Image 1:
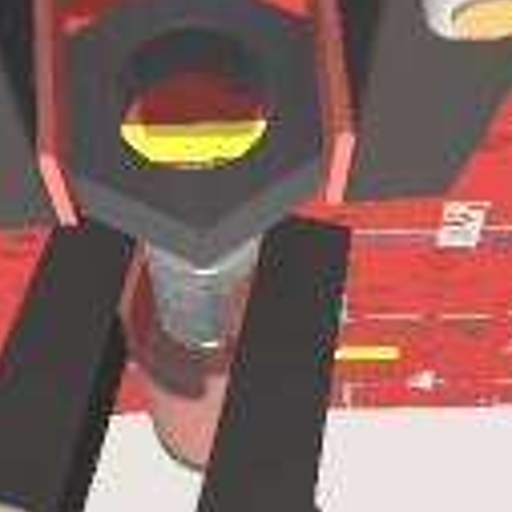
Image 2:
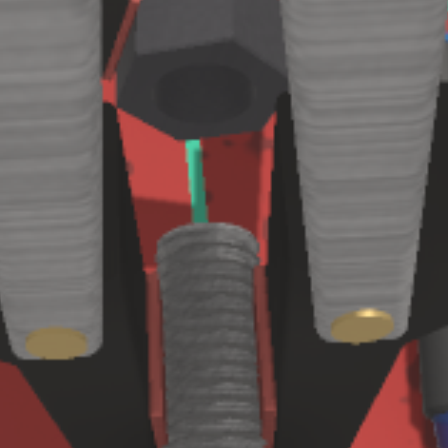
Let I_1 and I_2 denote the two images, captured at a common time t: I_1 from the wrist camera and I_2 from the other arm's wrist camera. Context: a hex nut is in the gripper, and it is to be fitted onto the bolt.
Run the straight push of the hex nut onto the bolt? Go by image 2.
Yes. It's lined up and straight, so push it straight on.
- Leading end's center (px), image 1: [195, 141]
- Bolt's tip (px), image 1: [199, 215]
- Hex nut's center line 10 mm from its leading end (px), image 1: [192, 94]
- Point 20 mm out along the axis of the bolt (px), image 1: [194, 139]
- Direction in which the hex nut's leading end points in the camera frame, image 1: [0.03, 0.40, 0.92]
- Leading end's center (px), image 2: [203, 95]
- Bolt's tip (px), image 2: [207, 244]
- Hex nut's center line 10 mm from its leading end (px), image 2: [202, 25]
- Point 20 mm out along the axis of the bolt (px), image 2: [203, 92]
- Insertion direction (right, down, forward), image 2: [0.02, 0.95, -0.32]
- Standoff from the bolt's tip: 19.6 mm
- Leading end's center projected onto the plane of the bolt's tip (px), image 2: [207, 243]
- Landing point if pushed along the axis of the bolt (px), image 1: [200, 216]
